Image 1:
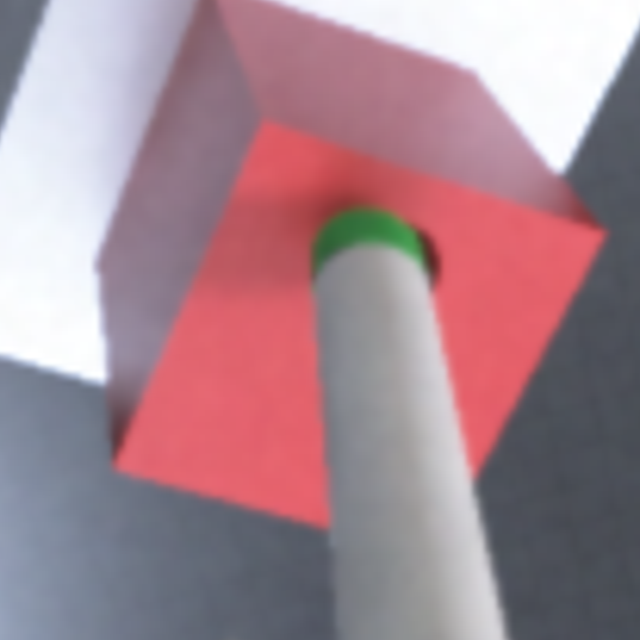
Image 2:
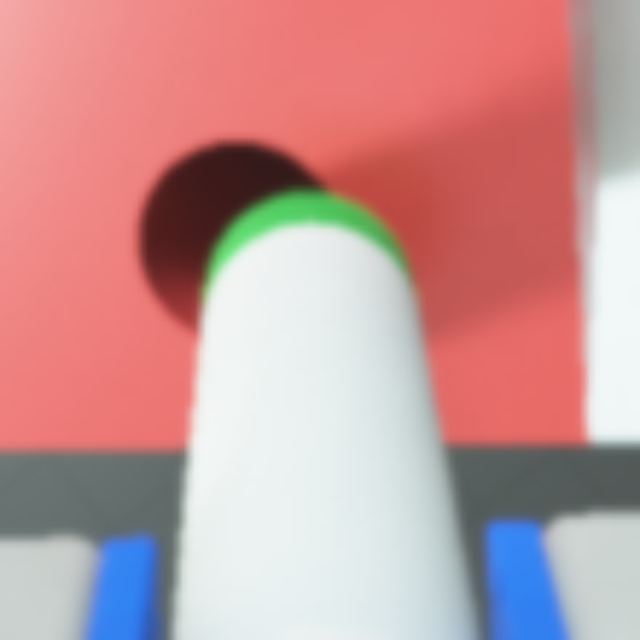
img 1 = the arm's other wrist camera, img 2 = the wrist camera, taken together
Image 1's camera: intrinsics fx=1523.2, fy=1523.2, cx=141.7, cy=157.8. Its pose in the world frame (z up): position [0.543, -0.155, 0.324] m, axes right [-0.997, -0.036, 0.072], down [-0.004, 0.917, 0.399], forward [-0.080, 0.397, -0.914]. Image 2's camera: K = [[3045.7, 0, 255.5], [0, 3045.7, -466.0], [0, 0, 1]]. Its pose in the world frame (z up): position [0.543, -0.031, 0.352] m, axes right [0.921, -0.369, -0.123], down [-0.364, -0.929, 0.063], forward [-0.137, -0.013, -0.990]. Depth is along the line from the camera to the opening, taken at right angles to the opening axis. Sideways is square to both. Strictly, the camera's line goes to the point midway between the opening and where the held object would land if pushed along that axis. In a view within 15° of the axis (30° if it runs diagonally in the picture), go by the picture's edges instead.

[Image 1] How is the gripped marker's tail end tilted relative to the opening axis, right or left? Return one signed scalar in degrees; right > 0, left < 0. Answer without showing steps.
-7

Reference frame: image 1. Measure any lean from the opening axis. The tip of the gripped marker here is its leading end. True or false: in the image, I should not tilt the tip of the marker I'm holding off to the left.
False

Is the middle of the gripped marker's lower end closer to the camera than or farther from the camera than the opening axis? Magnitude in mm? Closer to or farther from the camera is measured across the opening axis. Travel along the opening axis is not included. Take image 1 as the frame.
5 mm closer
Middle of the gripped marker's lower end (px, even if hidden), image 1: (363, 252)
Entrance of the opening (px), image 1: (385, 270)
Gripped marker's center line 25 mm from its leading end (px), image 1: (381, 373)
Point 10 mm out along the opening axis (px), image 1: (405, 313)
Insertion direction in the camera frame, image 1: [-0.07, -0.40, 0.91]
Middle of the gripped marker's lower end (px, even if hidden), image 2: (310, 293)
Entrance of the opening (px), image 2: (240, 242)
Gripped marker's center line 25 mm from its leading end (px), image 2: (315, 408)
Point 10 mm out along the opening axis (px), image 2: (218, 293)
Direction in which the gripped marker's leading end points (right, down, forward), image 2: [0.01, 0.01, 1.00]
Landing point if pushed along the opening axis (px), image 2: (314, 279)
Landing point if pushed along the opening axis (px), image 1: (359, 242)

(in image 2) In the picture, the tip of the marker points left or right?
left

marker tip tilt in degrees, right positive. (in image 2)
-5
